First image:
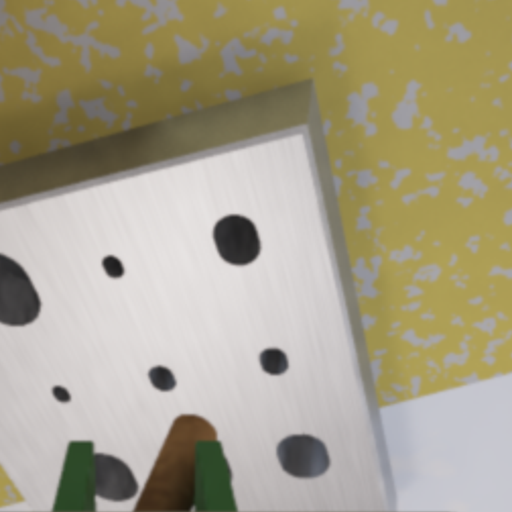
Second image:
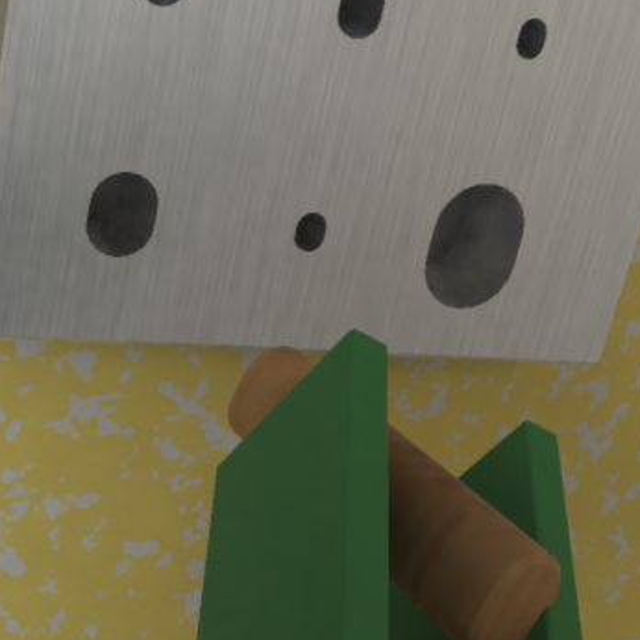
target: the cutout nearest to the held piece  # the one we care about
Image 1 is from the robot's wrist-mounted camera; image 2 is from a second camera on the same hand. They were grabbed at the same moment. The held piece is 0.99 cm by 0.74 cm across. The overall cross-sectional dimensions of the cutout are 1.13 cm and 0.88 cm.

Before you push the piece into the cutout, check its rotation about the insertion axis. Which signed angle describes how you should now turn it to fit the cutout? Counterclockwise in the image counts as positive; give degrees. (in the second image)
+20°
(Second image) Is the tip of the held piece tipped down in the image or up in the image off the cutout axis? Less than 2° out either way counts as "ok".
Up
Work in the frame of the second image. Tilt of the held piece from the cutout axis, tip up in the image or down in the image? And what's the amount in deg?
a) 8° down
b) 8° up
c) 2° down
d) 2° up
d
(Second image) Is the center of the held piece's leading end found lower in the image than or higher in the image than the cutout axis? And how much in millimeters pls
Higher, 0.3 mm
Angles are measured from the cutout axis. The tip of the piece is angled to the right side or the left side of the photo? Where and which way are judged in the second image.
It is angled to the left side.
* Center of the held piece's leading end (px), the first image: (195, 433)
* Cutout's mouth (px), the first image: (236, 240)
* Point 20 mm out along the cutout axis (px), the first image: (223, 306)
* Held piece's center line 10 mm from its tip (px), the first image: (175, 482)
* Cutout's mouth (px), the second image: (122, 215)
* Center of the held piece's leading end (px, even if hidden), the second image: (265, 390)
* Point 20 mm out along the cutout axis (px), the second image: (167, 274)
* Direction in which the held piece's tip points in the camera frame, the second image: [-0.56, -0.41, 0.72]
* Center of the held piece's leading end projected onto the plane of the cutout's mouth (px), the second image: (128, 211)
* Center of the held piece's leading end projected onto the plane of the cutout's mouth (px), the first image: (234, 243)
